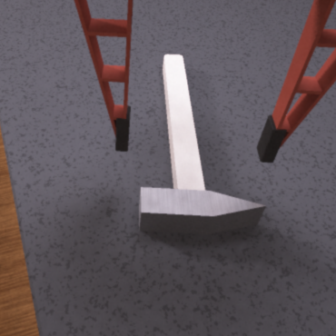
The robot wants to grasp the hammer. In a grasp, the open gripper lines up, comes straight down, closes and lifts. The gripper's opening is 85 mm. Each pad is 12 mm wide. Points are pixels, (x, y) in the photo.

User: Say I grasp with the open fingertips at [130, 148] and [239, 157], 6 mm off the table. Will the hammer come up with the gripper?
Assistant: Yes
